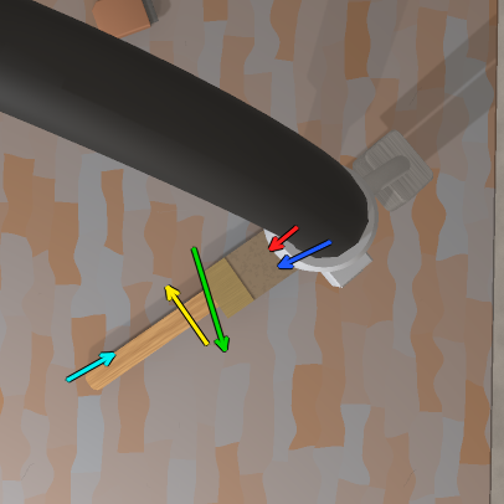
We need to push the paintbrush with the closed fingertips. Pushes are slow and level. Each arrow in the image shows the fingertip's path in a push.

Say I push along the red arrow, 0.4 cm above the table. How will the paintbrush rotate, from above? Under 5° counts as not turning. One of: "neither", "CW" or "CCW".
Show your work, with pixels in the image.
The push goes from (296, 228) to (271, 248).
In the image, it goes mostly left.
The center of mass is at (206, 301).
The push's line passes through the center of mass.
Pushing left, through the center of mass, slides it with almost no turn.
Answer: neither
